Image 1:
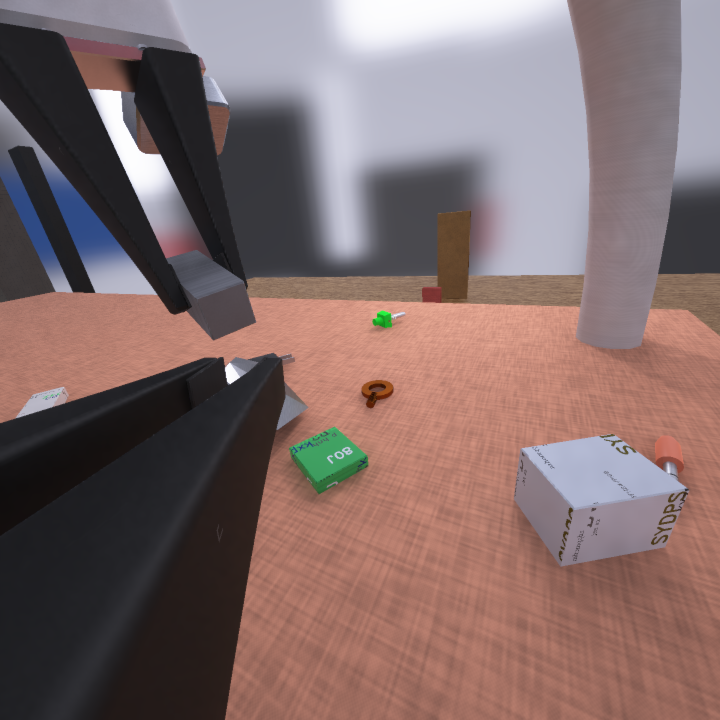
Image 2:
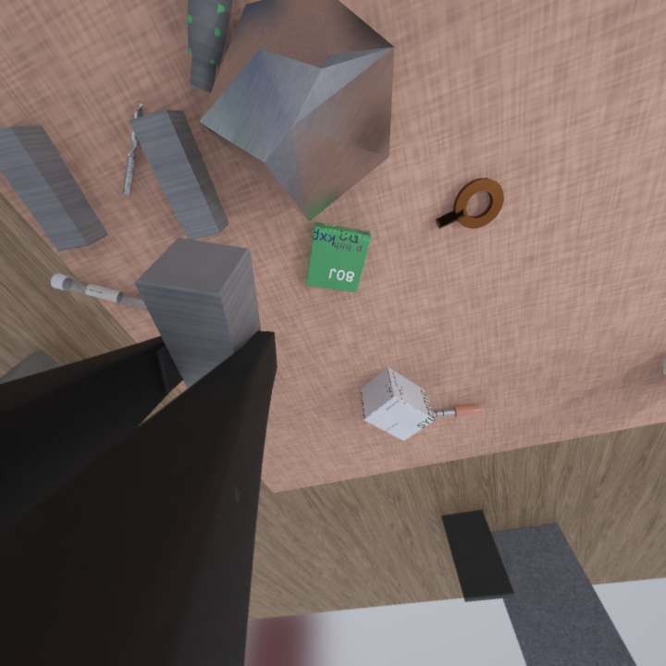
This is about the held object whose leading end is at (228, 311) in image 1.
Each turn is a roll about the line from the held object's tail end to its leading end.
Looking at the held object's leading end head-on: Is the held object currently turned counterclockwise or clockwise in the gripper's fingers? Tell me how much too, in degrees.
Counterclockwise, 6°
